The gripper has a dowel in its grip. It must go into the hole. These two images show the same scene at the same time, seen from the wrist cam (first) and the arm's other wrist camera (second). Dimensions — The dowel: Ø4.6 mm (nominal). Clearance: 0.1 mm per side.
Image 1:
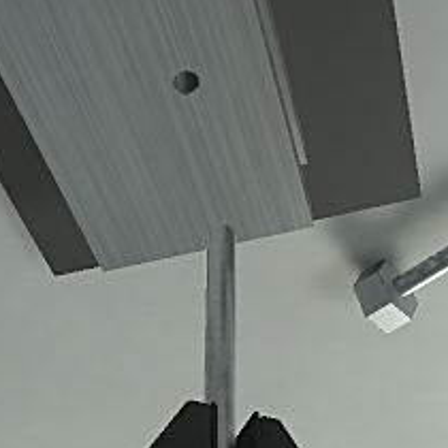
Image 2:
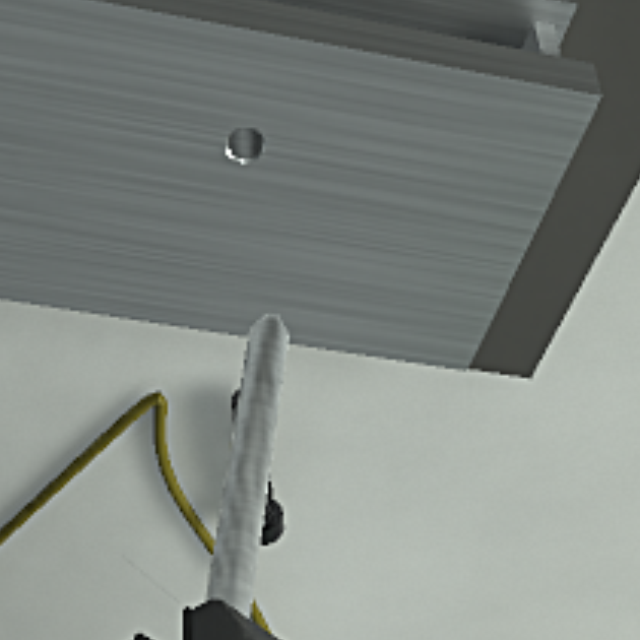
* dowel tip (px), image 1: (221, 227)
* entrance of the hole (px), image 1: (185, 83)
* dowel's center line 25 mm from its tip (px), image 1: (220, 325)
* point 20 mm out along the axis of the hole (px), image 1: (185, 152)
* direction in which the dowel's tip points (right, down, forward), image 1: [0.03, -0.74, 0.67]
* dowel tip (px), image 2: (271, 320)
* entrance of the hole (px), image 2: (245, 145)
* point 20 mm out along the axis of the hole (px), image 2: (248, 244)
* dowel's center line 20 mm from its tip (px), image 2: (252, 442)
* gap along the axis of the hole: 40.3 mm
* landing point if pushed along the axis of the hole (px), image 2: (261, 106)
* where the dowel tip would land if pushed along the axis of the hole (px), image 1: (217, 78)
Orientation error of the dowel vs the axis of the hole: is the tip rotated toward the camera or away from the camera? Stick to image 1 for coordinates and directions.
away
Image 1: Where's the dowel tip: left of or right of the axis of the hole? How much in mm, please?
6.1 mm right
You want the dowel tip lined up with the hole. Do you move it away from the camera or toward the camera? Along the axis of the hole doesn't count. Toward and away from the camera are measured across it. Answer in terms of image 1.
away
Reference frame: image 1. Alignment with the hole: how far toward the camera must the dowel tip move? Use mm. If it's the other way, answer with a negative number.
-0.9
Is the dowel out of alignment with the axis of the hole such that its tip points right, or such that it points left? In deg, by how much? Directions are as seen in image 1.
1.5° right
